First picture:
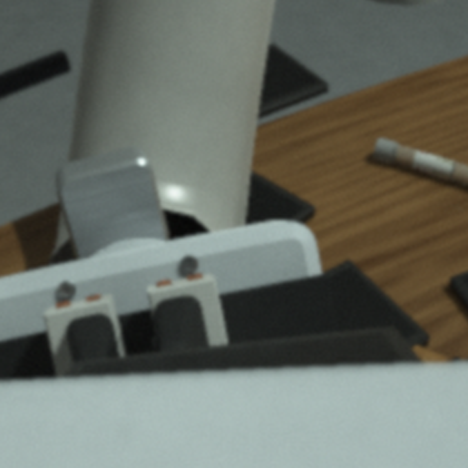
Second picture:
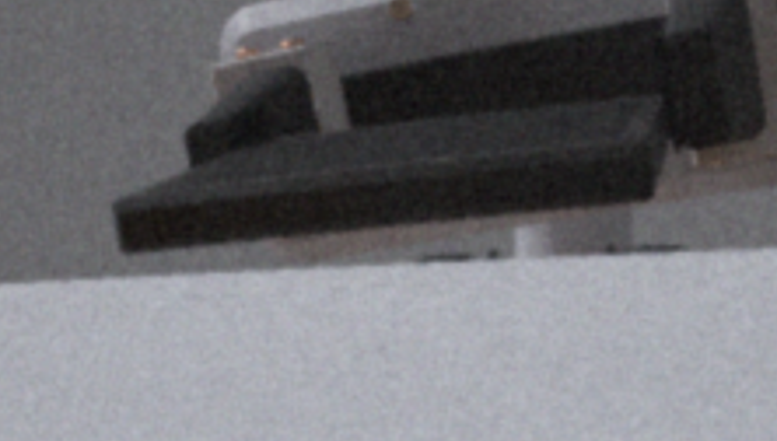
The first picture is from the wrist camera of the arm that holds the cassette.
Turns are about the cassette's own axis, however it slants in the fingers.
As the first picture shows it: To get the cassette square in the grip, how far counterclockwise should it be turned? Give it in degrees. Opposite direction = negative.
-4

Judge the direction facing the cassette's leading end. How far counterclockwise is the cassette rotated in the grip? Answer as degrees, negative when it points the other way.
-4

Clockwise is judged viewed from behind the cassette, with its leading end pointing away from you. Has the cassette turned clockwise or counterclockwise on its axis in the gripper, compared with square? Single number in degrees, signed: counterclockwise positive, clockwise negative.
4
